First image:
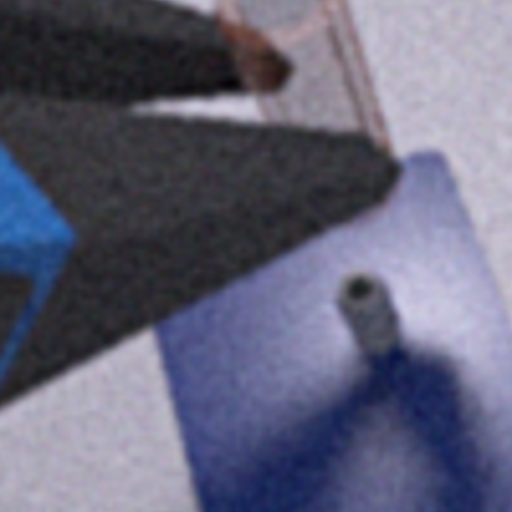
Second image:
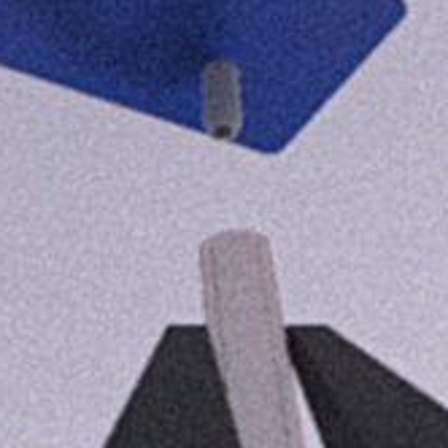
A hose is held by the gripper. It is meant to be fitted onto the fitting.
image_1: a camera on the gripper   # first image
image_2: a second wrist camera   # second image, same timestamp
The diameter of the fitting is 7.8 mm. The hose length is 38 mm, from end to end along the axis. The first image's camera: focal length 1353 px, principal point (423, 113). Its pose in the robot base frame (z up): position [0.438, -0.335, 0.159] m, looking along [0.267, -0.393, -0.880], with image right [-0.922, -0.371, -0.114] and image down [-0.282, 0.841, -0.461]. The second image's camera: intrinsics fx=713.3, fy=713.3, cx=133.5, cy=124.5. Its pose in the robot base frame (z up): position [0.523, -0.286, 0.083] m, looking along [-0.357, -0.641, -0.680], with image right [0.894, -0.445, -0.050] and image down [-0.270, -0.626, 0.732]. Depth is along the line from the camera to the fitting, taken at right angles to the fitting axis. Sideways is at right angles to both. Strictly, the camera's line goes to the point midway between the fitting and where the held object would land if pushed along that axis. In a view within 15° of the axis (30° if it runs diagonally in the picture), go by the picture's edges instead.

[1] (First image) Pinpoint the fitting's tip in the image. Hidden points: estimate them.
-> (358, 287)

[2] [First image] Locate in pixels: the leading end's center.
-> (350, 184)

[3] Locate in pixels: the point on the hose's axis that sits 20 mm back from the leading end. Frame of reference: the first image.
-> (317, 96)

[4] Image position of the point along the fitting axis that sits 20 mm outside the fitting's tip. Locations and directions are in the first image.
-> (333, 231)

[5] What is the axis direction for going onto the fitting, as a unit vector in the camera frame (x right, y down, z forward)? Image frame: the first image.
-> [0.11, 0.46, 0.88]

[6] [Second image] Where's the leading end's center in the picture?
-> (234, 247)

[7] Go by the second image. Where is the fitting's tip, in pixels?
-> (222, 131)

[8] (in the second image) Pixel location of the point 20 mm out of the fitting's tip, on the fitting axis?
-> (226, 215)

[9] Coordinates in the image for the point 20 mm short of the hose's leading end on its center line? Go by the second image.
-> (248, 355)

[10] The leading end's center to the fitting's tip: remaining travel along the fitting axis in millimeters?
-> 23.3 mm

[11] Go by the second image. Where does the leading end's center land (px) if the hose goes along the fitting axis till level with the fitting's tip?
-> (228, 148)

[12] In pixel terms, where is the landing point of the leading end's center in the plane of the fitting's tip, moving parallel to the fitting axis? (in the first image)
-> (378, 255)

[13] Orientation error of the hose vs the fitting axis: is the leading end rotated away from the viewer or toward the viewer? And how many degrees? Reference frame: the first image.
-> 5° toward

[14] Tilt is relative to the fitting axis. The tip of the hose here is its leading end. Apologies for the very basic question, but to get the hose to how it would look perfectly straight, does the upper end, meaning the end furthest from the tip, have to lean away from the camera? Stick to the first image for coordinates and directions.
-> No

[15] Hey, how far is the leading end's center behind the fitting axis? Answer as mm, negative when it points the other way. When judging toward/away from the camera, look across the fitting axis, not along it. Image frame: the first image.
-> 3.3

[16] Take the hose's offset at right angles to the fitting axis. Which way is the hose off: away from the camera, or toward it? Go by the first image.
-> away

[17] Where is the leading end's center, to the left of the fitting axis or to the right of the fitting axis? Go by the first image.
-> Right

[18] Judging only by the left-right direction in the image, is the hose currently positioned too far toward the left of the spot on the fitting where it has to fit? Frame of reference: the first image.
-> No

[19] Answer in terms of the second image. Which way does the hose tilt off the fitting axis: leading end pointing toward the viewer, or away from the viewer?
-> Toward
